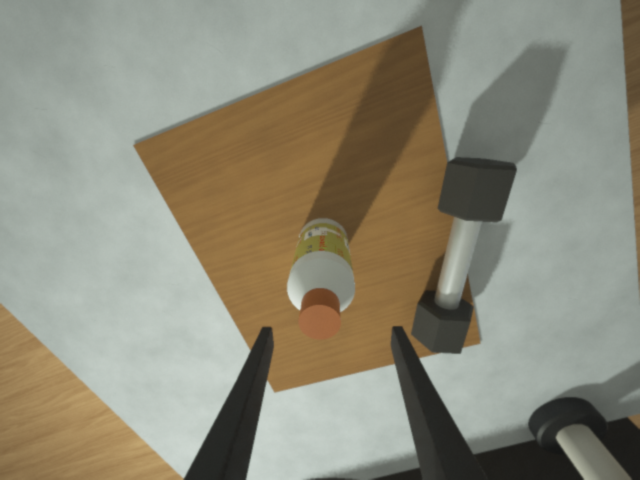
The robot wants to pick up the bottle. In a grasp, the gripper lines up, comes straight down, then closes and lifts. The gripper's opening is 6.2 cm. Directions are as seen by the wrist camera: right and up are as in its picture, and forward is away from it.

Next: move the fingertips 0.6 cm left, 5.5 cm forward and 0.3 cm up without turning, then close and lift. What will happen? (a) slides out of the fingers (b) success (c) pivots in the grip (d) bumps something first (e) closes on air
b

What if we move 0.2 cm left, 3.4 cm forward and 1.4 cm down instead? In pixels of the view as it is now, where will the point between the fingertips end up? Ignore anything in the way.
[327, 341]

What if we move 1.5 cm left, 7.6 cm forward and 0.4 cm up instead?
[308, 298]

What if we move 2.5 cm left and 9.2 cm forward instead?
[298, 299]

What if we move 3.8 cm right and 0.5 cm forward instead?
[401, 332]

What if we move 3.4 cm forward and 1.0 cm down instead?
[329, 333]

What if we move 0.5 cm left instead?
[321, 336]

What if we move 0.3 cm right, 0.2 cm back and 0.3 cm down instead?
[337, 343]

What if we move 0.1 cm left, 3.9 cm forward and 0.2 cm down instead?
[328, 319]
